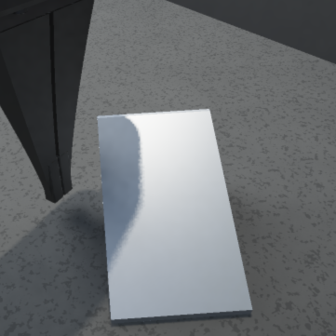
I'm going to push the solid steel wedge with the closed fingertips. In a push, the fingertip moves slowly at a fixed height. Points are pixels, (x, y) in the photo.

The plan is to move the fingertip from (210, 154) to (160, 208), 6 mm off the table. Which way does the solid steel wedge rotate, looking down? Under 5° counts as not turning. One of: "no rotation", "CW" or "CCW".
no rotation
